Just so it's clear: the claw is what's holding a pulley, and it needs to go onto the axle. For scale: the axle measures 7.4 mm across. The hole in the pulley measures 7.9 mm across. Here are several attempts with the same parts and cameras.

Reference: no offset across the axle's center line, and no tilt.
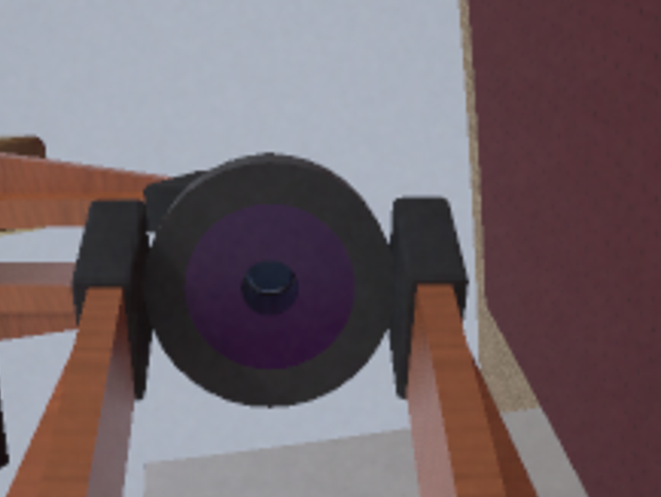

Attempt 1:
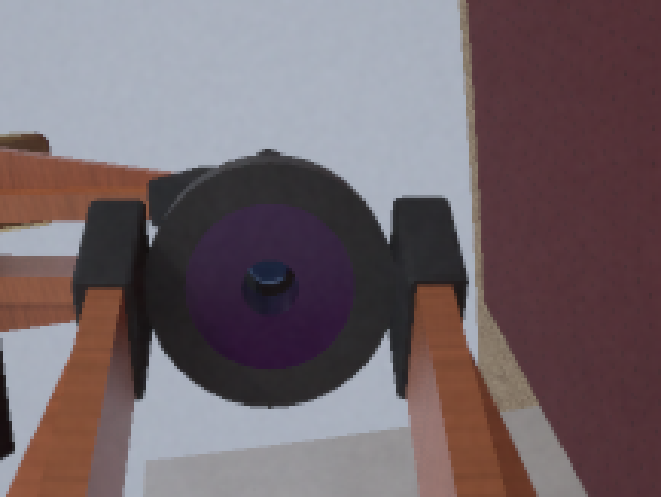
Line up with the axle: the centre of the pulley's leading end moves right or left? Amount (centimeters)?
left, 0.01 cm
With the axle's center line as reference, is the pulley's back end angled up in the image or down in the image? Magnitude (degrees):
0 degrees
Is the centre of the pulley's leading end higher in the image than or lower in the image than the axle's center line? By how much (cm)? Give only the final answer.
0.00 cm
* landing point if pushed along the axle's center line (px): (269, 261)

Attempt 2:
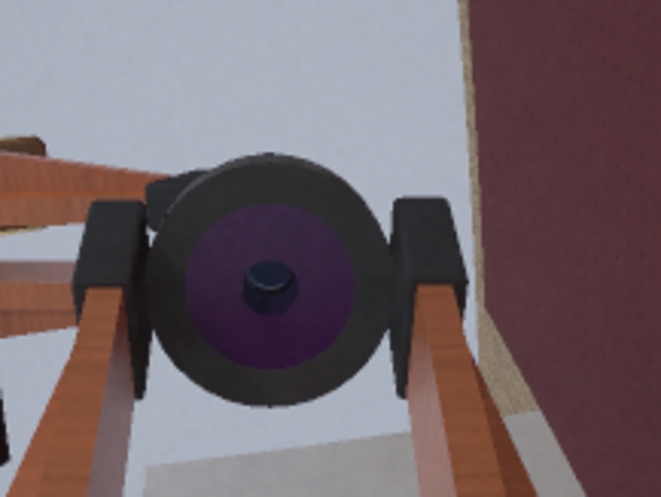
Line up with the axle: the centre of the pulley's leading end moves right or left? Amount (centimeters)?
0.00 cm
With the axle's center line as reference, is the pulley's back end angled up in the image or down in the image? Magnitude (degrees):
0 degrees
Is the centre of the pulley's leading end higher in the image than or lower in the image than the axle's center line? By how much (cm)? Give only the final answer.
lower, 0.03 cm
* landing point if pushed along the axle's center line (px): (269, 267)

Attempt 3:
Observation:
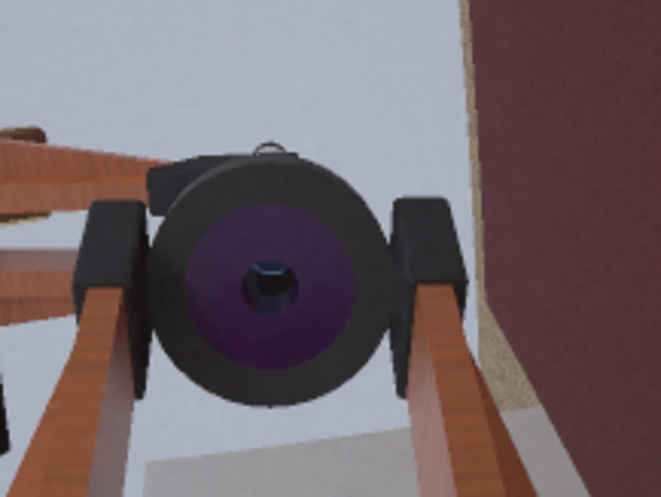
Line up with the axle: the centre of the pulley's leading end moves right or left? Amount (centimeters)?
right, 0.03 cm
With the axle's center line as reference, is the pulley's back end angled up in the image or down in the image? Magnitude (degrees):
0 degrees
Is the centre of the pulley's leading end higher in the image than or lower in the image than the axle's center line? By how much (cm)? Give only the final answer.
lower, 0.26 cm
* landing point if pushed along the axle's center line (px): (269, 268)

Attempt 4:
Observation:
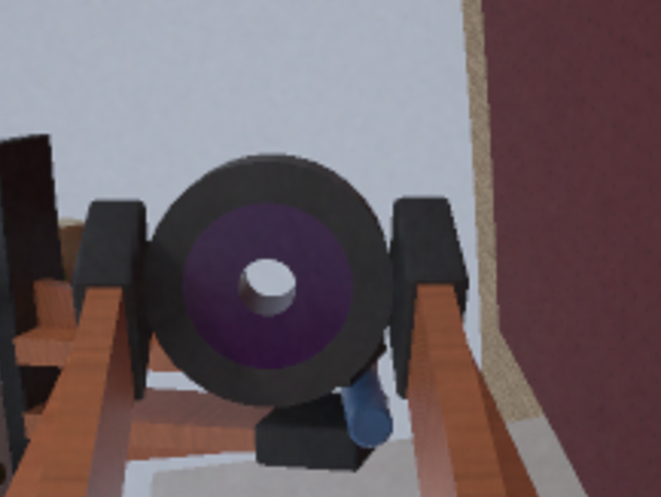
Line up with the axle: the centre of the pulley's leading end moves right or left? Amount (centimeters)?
right, 1.09 cm
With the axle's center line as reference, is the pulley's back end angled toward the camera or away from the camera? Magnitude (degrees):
toward, 1 degree
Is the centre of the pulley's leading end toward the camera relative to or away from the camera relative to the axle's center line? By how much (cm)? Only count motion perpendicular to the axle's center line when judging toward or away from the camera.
toward, 3.05 cm
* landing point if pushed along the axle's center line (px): (272, 258)

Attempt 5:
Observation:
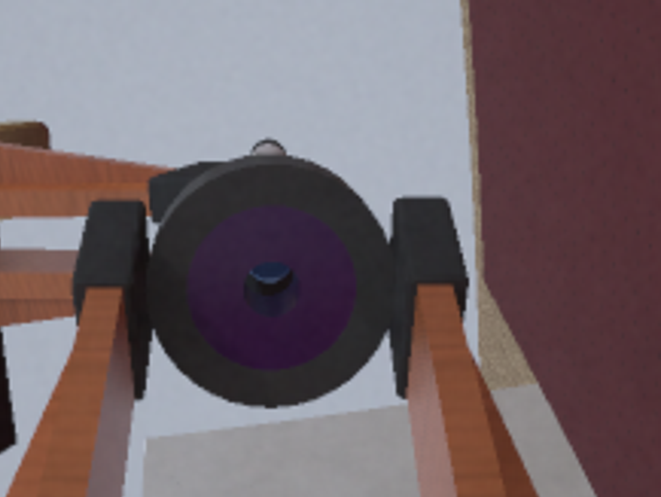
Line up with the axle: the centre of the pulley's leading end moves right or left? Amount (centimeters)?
right, 0.01 cm
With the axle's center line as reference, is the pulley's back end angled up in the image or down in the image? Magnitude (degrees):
0 degrees
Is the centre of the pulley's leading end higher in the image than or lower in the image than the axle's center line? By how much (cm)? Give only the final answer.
higher, 0.02 cm
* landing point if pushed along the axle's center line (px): (268, 258)

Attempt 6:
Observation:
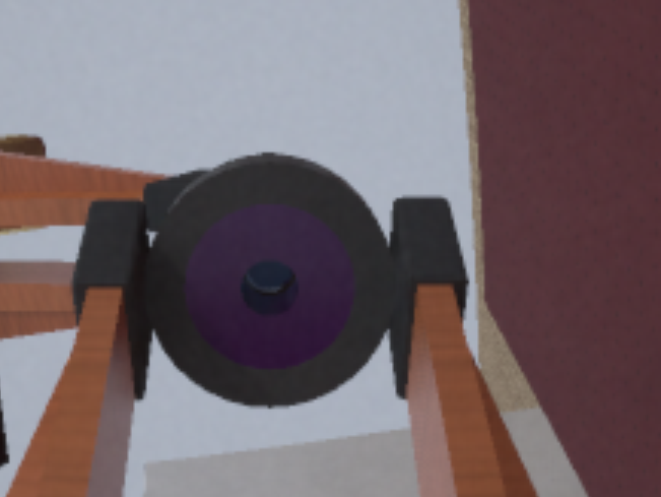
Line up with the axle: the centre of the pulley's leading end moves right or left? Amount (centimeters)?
left, 0.01 cm
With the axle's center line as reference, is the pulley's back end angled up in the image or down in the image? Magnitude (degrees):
0 degrees
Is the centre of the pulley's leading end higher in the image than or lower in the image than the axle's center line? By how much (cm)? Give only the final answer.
lower, 0.01 cm
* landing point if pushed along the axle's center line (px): (269, 269)

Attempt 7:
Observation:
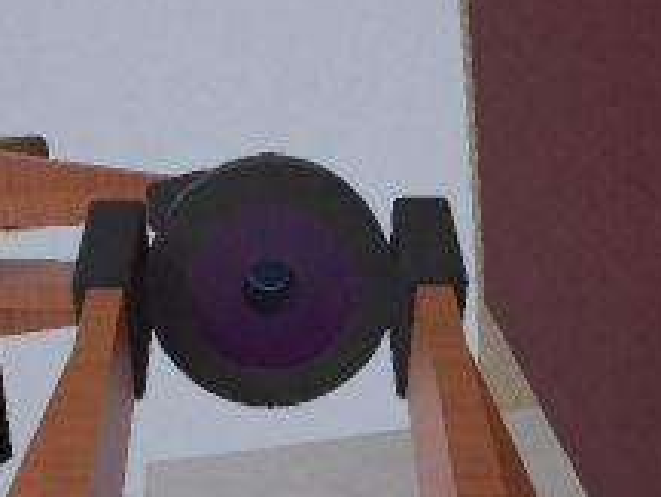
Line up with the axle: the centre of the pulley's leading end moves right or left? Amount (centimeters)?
0.00 cm
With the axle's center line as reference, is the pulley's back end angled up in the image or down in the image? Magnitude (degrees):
0 degrees
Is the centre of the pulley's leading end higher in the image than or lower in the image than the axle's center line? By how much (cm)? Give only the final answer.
higher, 0.03 cm
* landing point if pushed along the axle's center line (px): (269, 264)
